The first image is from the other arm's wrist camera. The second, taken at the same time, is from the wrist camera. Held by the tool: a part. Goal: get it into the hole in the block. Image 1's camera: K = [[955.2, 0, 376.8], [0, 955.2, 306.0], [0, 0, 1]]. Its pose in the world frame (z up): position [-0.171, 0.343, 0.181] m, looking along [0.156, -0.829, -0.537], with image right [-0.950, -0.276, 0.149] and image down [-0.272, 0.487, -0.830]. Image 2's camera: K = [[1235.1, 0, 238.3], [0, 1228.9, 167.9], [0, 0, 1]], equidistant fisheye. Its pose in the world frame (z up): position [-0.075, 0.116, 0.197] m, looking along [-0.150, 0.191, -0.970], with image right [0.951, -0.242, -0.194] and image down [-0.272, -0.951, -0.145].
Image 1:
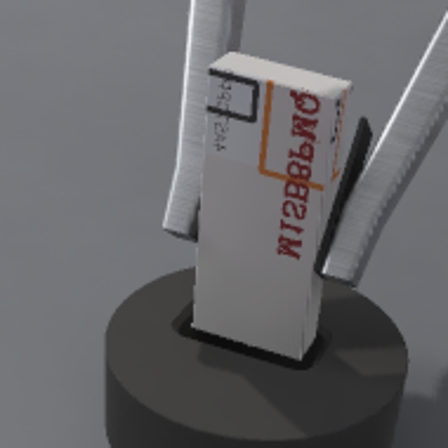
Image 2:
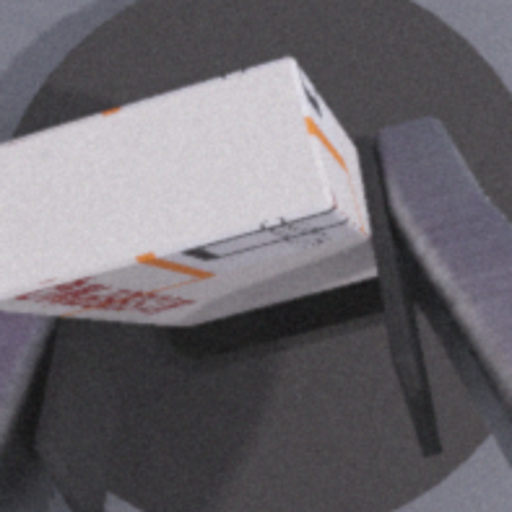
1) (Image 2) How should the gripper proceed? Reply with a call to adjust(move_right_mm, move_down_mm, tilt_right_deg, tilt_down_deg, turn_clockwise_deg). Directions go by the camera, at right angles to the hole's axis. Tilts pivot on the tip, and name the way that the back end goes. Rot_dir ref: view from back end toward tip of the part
adjust(1.2, 1.0, 0, 0, 0)
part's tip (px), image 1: (254, 332)
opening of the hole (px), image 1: (253, 330)
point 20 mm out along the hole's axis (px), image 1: (259, 269)
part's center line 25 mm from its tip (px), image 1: (262, 255)
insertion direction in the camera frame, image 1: [-0.15, 0.83, 0.54]
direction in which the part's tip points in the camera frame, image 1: [-0.16, 0.83, 0.54]
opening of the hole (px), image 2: (288, 262)
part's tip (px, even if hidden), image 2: (280, 254)
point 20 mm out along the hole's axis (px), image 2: (263, 250)
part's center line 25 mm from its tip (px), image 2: (245, 239)
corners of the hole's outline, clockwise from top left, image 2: (140, 230), (405, 156), (444, 294), (173, 366)
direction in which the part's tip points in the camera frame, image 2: [0.20, 0.14, 0.97]
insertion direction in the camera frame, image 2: [0.19, 0.15, 0.97]
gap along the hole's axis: 0.3 mm
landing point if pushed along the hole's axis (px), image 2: (280, 255)
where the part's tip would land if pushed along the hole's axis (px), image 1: (254, 333)
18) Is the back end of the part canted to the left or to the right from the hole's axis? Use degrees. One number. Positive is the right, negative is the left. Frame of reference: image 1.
0.4
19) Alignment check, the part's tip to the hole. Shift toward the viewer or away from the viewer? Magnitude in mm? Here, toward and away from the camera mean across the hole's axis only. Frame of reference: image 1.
1.5 mm away
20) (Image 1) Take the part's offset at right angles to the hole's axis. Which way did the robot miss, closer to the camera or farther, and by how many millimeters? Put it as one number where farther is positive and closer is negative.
-1.5 mm
